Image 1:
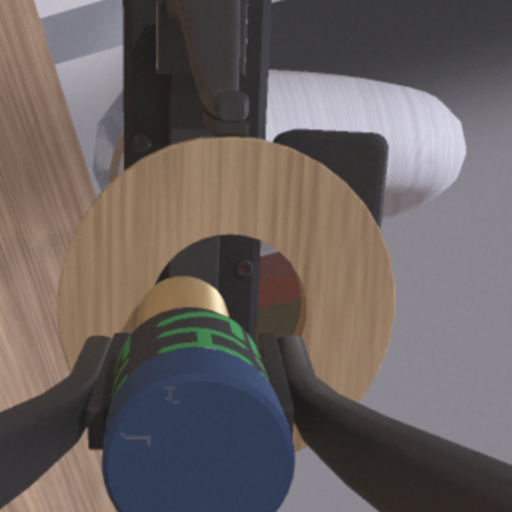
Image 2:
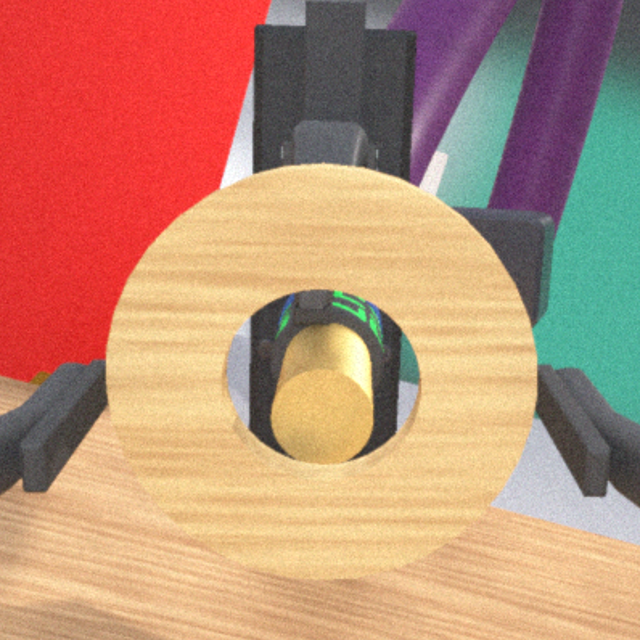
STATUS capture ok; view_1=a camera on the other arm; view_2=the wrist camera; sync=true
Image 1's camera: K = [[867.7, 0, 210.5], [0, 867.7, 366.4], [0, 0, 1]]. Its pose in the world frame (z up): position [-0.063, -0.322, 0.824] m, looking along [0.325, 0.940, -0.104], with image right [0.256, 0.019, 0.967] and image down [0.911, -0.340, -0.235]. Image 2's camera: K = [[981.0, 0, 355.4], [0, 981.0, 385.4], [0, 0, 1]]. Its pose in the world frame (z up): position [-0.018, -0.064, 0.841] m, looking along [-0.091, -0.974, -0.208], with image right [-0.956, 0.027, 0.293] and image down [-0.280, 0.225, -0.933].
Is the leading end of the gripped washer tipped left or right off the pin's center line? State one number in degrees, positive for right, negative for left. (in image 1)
0
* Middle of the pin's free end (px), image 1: (182, 320)
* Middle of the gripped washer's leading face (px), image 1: (228, 313)
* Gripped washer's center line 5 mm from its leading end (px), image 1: (225, 305)
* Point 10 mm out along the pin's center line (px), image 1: (180, 304)
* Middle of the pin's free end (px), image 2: (322, 418)
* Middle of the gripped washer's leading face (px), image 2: (323, 375)
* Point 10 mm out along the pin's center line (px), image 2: (319, 444)
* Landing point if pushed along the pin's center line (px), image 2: (324, 366)
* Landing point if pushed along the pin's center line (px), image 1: (230, 320)
